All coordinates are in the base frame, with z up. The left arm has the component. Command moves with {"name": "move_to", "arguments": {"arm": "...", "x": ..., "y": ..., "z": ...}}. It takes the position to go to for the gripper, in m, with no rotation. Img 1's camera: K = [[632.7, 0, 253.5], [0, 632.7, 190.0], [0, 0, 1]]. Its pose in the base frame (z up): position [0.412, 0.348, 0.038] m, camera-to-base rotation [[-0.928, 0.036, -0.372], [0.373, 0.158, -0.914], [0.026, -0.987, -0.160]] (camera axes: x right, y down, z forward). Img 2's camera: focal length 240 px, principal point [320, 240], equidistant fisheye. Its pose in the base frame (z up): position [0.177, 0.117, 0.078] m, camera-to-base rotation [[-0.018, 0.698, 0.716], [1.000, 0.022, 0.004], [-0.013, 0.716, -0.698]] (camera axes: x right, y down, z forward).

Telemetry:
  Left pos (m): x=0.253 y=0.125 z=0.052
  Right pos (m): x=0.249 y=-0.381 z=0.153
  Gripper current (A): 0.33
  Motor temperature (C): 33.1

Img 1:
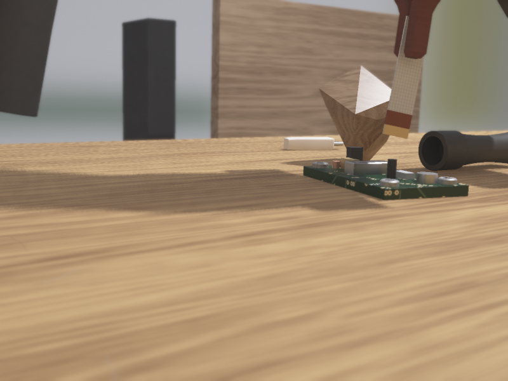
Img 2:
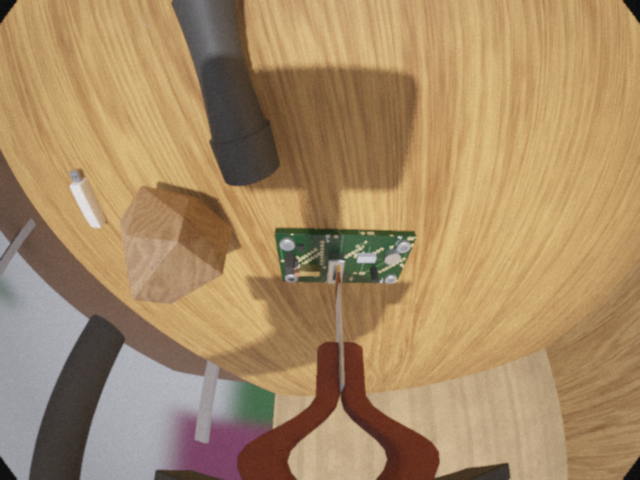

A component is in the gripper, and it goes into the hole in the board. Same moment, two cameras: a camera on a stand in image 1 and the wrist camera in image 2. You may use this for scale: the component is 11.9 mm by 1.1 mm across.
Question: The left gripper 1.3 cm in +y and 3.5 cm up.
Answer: {"name": "move_to", "arguments": {"arm": "left", "x": 0.253, "y": 0.138, "z": 0.087}}
